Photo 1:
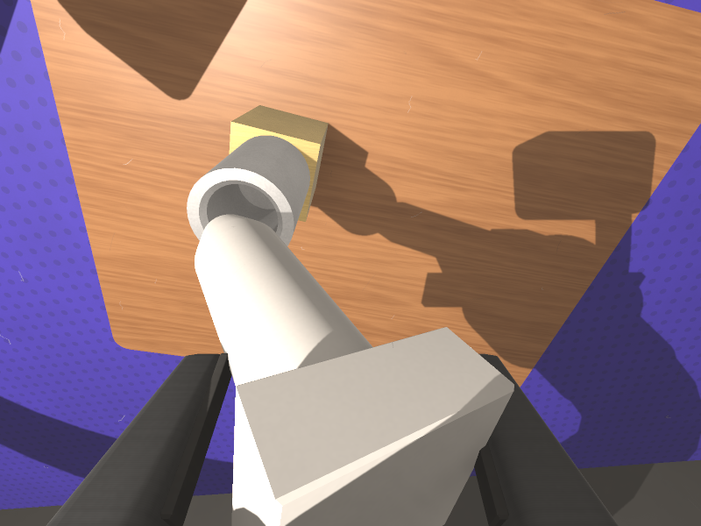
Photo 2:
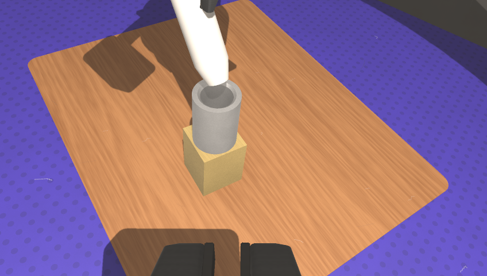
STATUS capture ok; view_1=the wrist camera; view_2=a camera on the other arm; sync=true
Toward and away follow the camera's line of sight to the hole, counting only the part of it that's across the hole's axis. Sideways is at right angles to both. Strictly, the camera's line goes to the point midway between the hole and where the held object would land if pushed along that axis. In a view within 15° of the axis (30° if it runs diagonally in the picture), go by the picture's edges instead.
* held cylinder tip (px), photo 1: (229, 237)
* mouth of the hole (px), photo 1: (241, 220)
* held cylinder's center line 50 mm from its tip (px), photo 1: (283, 331)
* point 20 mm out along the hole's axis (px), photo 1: (222, 247)
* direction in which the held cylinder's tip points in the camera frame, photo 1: [-0.51, -0.46, 0.73]
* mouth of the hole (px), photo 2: (217, 94)
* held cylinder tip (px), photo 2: (217, 81)
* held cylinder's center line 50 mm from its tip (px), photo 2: (195, 12)
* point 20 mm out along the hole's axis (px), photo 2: (218, 74)
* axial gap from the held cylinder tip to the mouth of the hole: 13 mm
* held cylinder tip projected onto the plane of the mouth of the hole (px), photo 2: (217, 94)
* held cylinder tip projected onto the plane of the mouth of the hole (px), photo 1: (240, 220)
